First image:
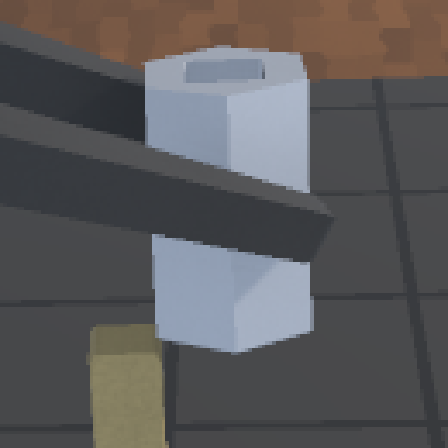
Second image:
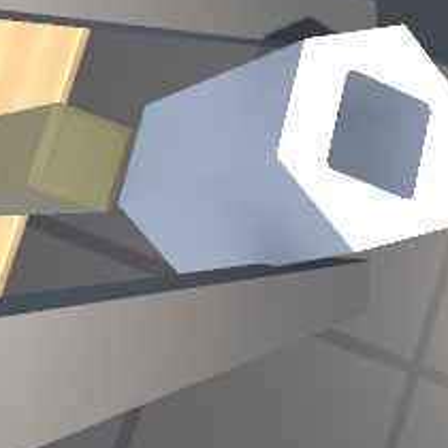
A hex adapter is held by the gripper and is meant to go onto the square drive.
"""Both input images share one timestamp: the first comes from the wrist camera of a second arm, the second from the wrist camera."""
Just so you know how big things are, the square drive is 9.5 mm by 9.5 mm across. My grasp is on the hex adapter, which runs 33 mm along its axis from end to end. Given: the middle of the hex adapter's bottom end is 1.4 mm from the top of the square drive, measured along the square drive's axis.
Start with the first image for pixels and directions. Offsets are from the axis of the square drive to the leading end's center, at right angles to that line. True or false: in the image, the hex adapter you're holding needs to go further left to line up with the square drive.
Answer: True
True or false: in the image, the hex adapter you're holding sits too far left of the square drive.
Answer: False
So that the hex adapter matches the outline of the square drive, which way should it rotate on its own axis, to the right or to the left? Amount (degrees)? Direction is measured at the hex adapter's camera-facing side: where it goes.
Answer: right, 0.3°
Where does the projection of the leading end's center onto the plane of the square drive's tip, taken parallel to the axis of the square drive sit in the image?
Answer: (232, 328)
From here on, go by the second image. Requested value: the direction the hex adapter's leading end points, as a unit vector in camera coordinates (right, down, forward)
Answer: [-0.61, 0.17, 0.77]
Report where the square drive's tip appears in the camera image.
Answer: (85, 156)
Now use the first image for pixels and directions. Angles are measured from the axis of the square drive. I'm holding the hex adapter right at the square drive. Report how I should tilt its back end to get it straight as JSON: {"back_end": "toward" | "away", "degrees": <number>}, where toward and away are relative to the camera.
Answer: {"back_end": "toward", "degrees": 6.5}
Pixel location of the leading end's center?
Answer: (231, 319)
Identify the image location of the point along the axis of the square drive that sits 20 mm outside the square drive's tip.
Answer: (116, 201)
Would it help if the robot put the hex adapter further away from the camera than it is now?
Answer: No
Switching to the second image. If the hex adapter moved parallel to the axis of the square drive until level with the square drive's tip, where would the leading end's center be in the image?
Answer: (205, 184)
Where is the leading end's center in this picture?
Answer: (210, 184)
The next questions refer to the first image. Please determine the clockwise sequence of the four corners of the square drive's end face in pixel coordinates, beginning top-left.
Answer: (94, 325), (154, 322), (155, 353), (94, 356)
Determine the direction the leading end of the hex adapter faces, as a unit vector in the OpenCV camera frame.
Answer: [0.07, 0.92, 0.38]
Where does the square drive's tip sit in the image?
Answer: (124, 339)
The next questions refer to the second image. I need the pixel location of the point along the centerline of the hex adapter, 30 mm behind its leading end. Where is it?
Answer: (359, 140)
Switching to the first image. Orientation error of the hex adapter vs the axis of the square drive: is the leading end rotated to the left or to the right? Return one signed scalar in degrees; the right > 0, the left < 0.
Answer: 0.1
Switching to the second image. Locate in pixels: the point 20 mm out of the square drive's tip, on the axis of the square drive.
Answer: (163, 146)
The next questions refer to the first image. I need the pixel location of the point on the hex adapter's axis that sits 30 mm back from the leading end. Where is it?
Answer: (224, 97)
